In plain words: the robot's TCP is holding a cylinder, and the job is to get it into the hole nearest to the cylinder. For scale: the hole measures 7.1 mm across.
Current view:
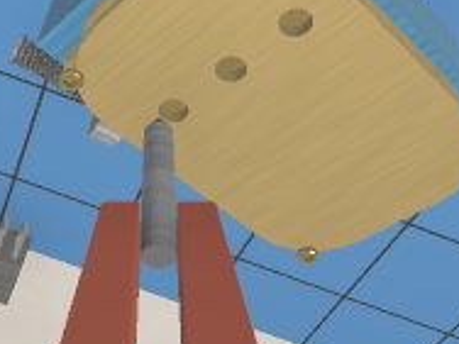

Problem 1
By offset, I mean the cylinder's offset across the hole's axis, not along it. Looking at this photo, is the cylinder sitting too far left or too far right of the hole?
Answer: It's sitting too far left.
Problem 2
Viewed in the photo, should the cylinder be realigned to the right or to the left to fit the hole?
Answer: Right
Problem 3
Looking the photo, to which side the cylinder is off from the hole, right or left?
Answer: Left
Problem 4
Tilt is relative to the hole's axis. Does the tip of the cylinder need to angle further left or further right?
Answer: Further right
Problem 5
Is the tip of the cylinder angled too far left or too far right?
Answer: Too far left
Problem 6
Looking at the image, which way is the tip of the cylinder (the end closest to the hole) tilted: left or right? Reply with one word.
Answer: left
